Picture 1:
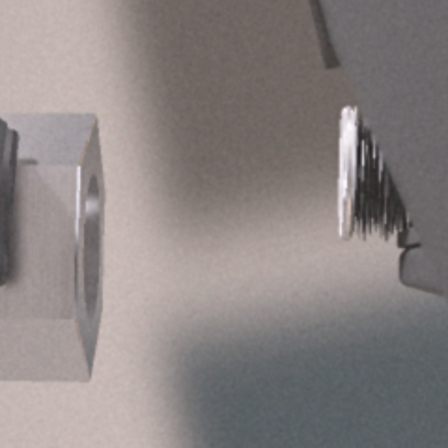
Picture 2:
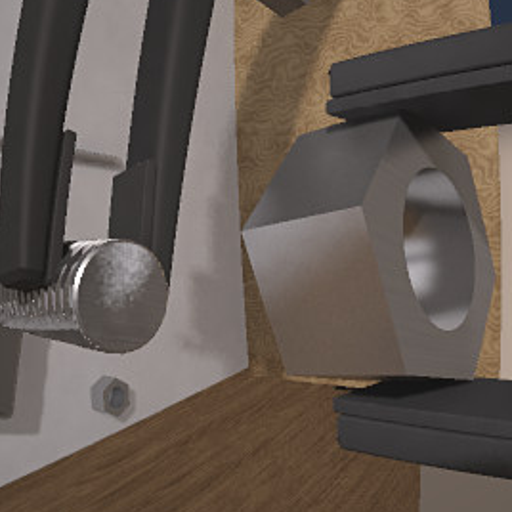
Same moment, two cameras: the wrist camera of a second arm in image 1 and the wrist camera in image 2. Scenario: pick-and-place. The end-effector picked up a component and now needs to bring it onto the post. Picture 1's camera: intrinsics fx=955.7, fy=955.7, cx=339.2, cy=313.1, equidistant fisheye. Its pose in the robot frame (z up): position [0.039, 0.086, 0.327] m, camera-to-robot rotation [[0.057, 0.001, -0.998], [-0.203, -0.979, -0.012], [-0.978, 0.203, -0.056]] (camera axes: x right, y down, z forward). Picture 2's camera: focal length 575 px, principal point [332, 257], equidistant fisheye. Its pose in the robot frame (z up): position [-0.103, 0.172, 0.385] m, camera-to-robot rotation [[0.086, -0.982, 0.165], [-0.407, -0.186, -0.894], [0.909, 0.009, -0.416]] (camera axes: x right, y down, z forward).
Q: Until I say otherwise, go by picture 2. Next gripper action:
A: Swing the component's tail end 6.6° down in the image, pivoting on its leading end. Move the component 6.0 mm down in the image and 12.1 mm towards the camera. Then guide it straight on.

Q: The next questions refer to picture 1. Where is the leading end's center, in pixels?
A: [92, 247]

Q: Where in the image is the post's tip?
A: [341, 174]

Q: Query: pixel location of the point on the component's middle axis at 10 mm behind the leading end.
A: [21, 246]

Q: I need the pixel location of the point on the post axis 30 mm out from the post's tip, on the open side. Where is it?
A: [133, 173]

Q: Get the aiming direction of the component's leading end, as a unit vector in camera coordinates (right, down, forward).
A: [0.99, 0.02, 0.15]

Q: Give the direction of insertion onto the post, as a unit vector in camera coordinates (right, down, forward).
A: [1.00, 0.01, 0.03]

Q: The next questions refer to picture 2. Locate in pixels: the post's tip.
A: [124, 296]

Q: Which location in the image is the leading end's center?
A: [333, 264]

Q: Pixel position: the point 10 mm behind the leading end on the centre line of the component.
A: [395, 255]

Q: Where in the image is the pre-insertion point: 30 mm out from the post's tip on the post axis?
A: [250, 306]

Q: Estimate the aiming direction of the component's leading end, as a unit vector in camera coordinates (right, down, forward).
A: [-0.80, 0.12, 0.58]

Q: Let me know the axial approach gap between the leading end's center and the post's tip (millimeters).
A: 34.1

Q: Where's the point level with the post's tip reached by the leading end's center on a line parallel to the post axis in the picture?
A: [181, 263]

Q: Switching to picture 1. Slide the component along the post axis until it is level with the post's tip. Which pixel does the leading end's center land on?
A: [342, 248]
